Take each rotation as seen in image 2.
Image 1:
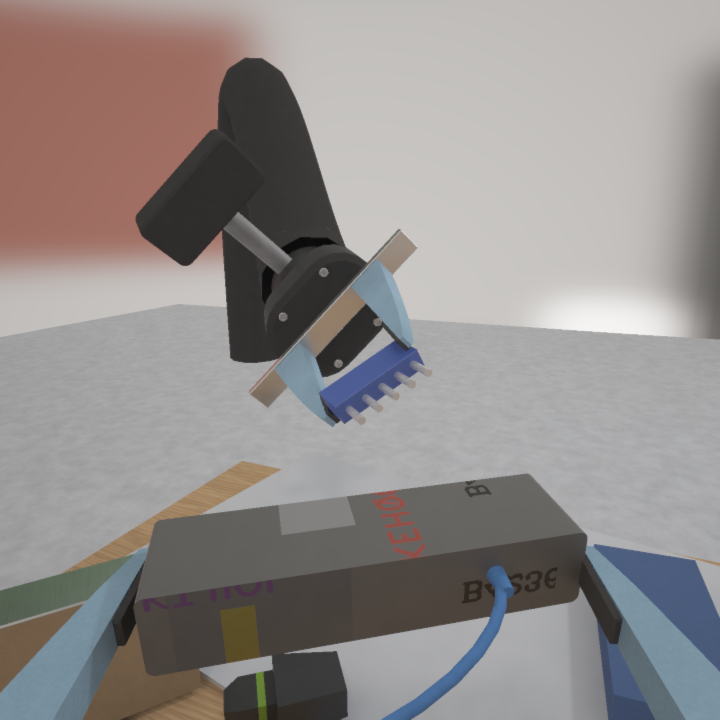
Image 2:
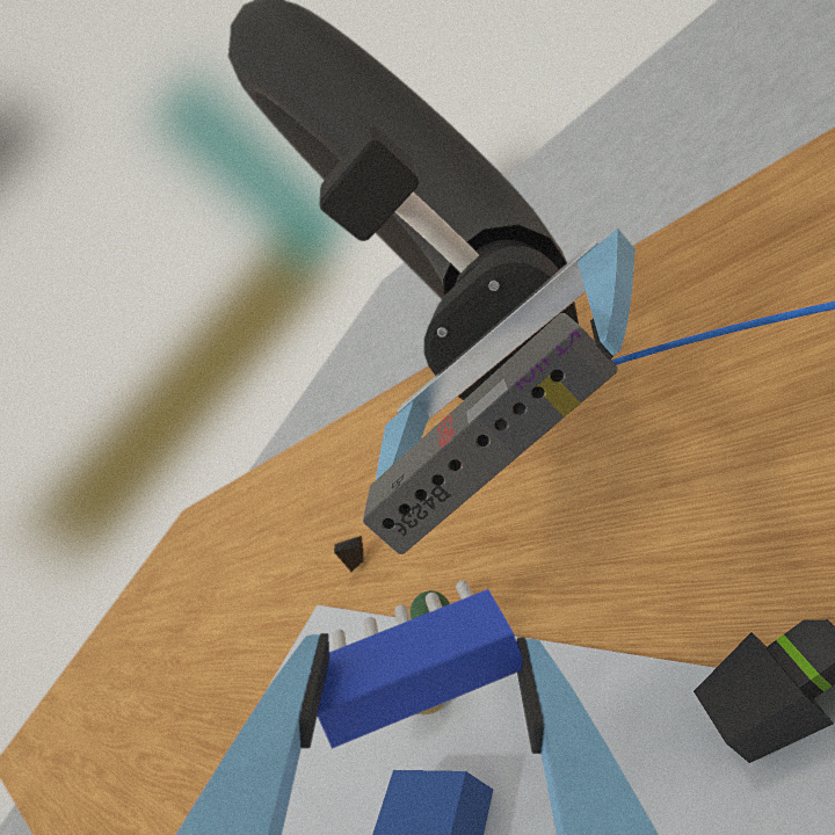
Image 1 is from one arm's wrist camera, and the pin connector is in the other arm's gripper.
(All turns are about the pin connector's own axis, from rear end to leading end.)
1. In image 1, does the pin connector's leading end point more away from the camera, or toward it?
toward

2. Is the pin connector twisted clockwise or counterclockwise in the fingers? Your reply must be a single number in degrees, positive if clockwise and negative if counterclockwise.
-19.3

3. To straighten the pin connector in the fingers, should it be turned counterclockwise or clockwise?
clockwise
